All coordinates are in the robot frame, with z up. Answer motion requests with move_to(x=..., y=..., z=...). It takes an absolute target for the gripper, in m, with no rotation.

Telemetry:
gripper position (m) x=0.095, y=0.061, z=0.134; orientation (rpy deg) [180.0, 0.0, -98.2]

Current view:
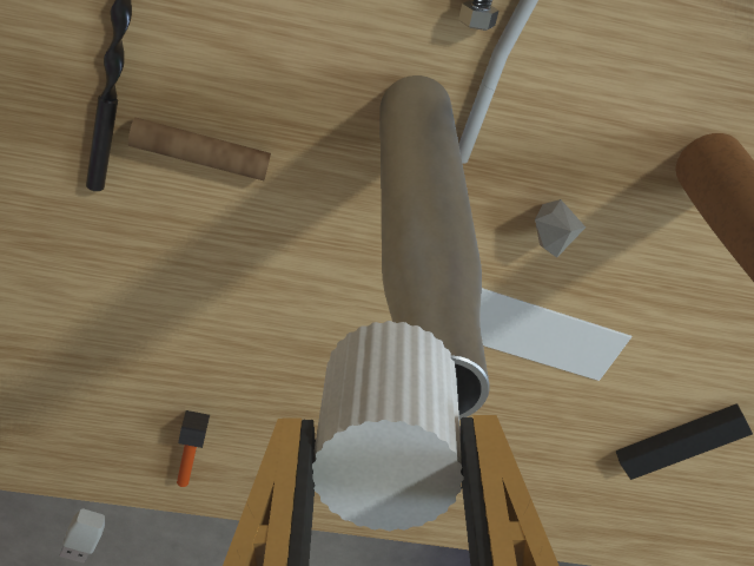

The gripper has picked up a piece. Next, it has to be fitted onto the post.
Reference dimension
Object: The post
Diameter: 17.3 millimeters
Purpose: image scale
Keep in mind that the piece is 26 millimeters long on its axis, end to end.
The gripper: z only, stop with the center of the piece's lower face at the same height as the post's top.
move_to(x=0.095, y=0.061, z=0.133)
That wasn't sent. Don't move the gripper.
move_to(x=0.095, y=0.061, z=0.134)
